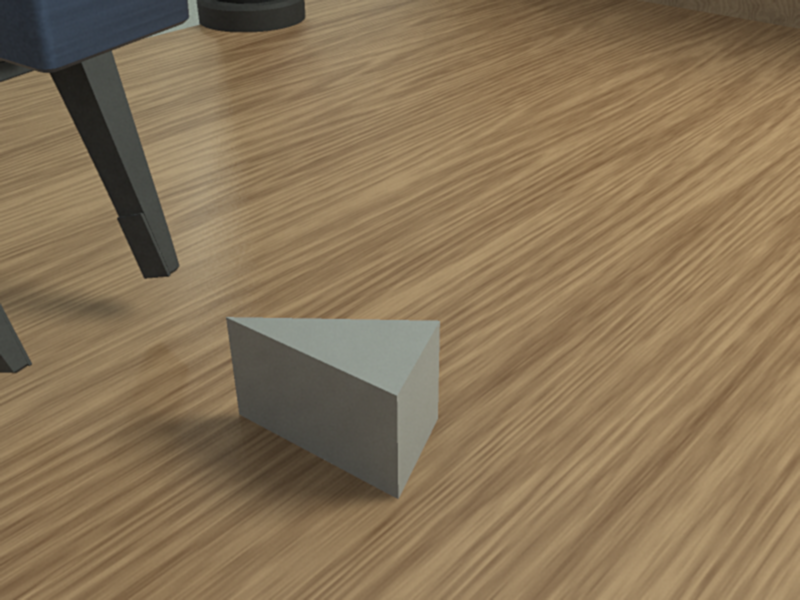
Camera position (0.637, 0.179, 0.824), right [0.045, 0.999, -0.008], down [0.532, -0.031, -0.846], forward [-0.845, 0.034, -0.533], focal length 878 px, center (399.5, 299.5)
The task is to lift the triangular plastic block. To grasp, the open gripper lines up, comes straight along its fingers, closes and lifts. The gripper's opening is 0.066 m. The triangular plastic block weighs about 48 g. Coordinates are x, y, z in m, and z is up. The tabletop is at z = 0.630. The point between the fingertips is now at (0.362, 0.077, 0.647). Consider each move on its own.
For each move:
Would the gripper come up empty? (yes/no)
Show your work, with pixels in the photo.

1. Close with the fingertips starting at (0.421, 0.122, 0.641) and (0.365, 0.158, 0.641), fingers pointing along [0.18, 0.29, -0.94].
Open fingertips: (196, 429) and (315, 328)
Their height above the table: 0.011 m
Way in: clear.
The fingers overlap it by 0.028 m from their tips.
Width at the pads: 0.005 m
Once gripped, the pads press on it about 15° from head-on.
Weight: about 48 g
Center of mass: (354, 394)
The pads can hold that.
Answer: no

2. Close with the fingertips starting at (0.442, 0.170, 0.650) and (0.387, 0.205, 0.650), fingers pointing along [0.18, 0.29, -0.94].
Open fingertips: (343, 449) and (447, 337)
Their height above the table: 0.020 m
Way in: clear.
The fingers overlap it by 0.024 m from their tips.
Width at the pads: 0.038 m
Once gripped, the pads press on it head-on.
Weight: about 48 g
Center of mass: (354, 394)
The pads can hold that.
Answer: no

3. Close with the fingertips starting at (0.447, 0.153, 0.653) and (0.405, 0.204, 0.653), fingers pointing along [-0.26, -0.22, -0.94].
Open fingertips: (285, 455) and (447, 361)
Their height above the table: 0.023 m
Way in: clear.
The fingers overlap it by 0.021 m from their tips.
Width at the pads: 0.038 m
Once gripped, the pads press on it head-on.
Weight: about 48 g
Center of mass: (354, 394)
The pads can hold that.
Answer: no

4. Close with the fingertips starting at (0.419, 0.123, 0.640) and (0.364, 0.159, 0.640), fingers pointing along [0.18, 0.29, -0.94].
Open fingertips: (200, 431) and (317, 330)
Their height above the table: 0.010 m
Way in: clear.
The fingers overlap it by 0.028 m from their tips.
Width at the pads: 0.004 m
Once gripped, the pads press on it about 15° from head-on.
Weight: about 48 g
Center of mass: (354, 394)
The pads can hold that.
Answer: no

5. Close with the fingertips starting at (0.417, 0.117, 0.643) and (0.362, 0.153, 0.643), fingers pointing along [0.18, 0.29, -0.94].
Open fingertips: (180, 420) and (300, 320)
Their height above the table: 0.013 m
Way in: clear.
The fingers overlap it by 0.008 m from their tips.
Width at the pads: 0.001 m
Once gripped, the pads press on it about 15° from head-on.
Weight: about 48 g
Center of mass: (354, 394)
The pads can hold that.
Answer: no

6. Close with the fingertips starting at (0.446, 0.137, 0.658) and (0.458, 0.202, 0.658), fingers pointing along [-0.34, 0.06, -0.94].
Open fingertips: (228, 443) and (460, 463)
Their height above the table: 0.028 m
Way in: clear.
Between the pads: nothing. They close 0.005 m to the side of it.
Answer: yes
